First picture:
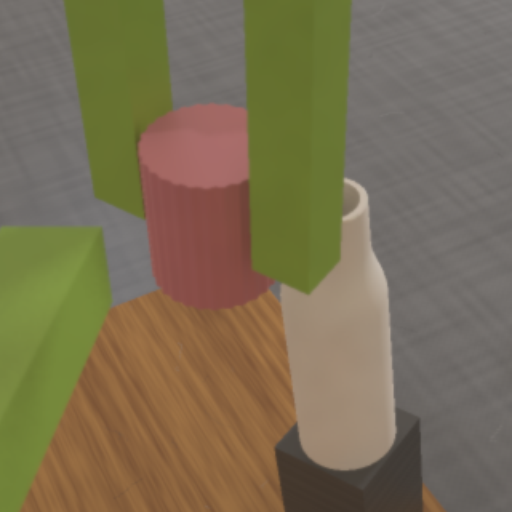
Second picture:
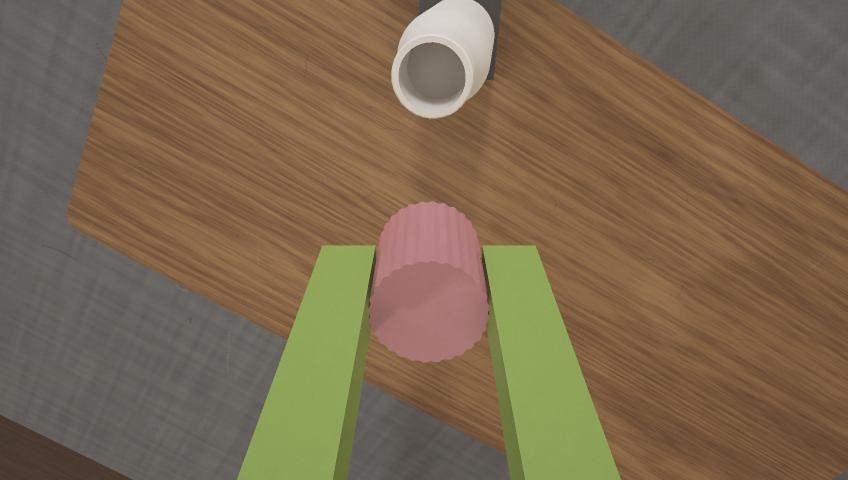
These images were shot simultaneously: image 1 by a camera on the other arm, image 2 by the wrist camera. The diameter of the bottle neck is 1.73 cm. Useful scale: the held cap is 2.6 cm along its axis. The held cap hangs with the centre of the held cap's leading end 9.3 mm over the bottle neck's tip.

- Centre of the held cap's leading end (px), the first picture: (216, 264)
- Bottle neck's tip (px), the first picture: (325, 199)
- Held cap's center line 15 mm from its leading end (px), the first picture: (212, 198)
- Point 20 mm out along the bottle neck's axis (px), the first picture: (316, 114)
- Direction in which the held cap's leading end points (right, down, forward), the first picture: [-0.06, 0.75, 0.66]
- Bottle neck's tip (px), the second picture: (431, 77)
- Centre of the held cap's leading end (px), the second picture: (428, 247)
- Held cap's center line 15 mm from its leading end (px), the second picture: (428, 282)
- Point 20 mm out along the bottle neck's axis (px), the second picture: (418, 99)
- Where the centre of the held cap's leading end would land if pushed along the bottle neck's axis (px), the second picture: (433, 229)
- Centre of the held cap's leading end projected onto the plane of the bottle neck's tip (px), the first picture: (224, 304)
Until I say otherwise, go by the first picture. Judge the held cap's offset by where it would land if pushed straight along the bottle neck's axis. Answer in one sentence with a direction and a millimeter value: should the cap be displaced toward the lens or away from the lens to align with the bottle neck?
It should be displaced 27 mm away from the lens.
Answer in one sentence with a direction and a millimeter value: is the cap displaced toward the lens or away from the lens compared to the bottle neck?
It is displaced 27 mm toward the lens.
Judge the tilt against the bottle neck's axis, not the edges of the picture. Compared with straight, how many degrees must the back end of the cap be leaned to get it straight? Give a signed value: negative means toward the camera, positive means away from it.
+5°
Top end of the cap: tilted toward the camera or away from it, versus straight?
Toward
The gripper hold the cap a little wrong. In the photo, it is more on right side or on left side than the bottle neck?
Left side
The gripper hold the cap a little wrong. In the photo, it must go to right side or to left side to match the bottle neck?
Right side
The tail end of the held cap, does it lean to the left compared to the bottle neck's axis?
No
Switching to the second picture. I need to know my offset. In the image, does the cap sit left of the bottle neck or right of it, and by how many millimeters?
Right of it, 12 mm
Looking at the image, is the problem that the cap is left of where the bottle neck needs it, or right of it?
It's right of it.
